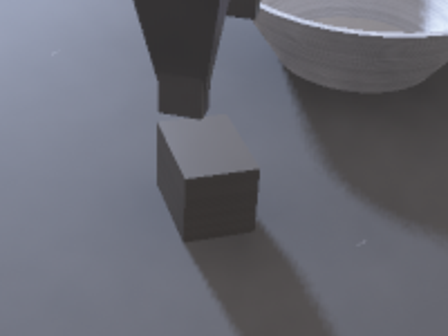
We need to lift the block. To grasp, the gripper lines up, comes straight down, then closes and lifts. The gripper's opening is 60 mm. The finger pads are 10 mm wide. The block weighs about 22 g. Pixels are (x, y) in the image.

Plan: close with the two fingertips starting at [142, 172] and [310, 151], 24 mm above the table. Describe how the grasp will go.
It's held firmly, and lifts cleanly.
